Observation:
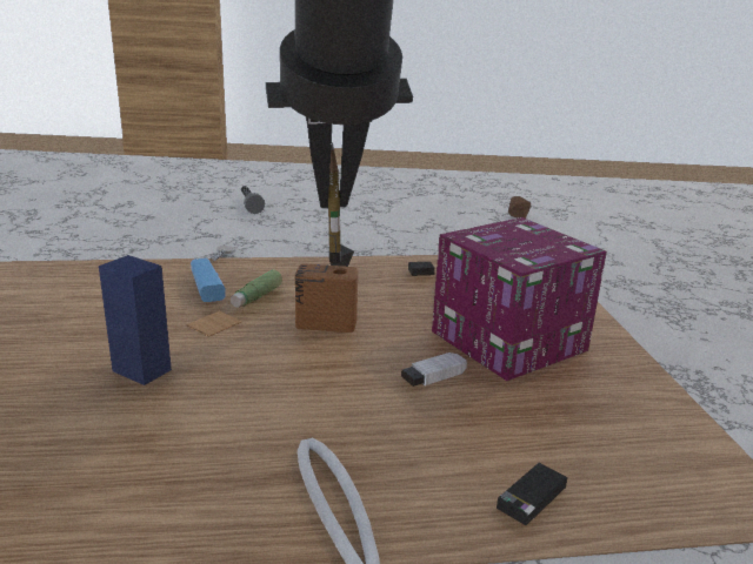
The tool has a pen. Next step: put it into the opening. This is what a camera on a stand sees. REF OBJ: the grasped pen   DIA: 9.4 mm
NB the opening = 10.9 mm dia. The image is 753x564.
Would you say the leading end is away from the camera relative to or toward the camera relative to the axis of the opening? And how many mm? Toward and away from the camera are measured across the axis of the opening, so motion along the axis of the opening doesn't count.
Hard to tell from this view: probably between 4 mm away and 15 mm away. A closer look or another angle would help.
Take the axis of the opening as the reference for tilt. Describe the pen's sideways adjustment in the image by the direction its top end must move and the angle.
Right, 2°
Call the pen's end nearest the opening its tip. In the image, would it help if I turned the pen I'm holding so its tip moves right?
No
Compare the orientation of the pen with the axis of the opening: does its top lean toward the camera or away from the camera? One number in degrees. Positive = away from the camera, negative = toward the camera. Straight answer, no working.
-1
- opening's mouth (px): (339, 271)
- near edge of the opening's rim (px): (339, 273)
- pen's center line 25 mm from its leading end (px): (334, 233)
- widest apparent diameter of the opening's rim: 14 px
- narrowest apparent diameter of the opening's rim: 5 px
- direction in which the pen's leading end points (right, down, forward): [0.00, 0.91, 0.42]
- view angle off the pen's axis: 67°
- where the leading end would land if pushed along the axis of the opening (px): (335, 266)
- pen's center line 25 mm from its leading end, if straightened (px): (335, 232)
